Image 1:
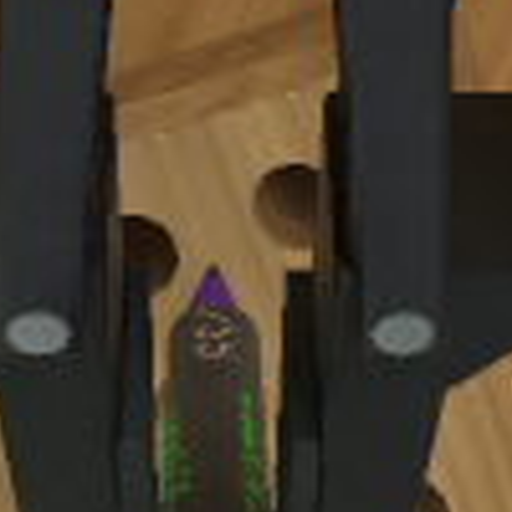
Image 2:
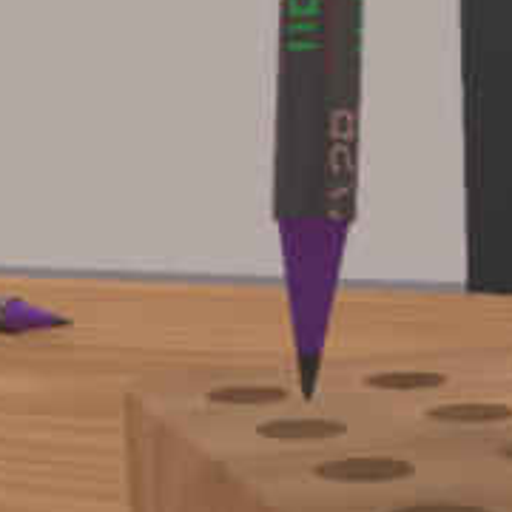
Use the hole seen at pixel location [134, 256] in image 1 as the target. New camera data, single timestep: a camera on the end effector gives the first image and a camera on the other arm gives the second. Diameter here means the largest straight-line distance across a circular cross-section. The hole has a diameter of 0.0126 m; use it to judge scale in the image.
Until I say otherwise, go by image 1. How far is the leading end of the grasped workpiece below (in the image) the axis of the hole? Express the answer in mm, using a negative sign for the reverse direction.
+0.4
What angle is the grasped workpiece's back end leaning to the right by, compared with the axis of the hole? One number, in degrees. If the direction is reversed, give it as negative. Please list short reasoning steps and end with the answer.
Leading end at (213, 268)
50 mm back along its center line: (214, 438)
If it were straight, that would be at (129, 410)
The difference has a component of 83.6 px to the right
At about 8.56 px/mm, that's 83.6 / 8.56 = 9.8 mm
Its back end leans asin(9.8 / 50) = 11° that way, so its leading end points to the left
Answer: +11
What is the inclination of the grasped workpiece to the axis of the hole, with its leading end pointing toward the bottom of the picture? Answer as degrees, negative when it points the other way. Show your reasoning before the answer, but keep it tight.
Leading end at (213, 268)
50 mm back along its center line: (214, 438)
If it were straight, that would be at (129, 410)
The difference has a component of 24.9 px toward the bottom of the picture
At about 7.94 px/mm, that's 24.9 / 7.94 = 3.1 mm
Its back end leans asin(3.1 / 50) = 4° that way, so its leading end points toward the top of the picture
Answer: -4
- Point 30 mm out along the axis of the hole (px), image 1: (80, 332)
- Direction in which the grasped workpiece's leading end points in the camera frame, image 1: [0.00, -0.54, 0.84]
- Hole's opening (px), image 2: (301, 429)
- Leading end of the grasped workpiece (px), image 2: (307, 399)
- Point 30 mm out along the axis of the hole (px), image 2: (293, 209)
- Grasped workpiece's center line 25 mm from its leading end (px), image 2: (313, 222)
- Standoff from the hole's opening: 1.7 mm
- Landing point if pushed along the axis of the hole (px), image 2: (307, 410)
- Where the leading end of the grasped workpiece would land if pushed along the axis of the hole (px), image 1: (215, 264)
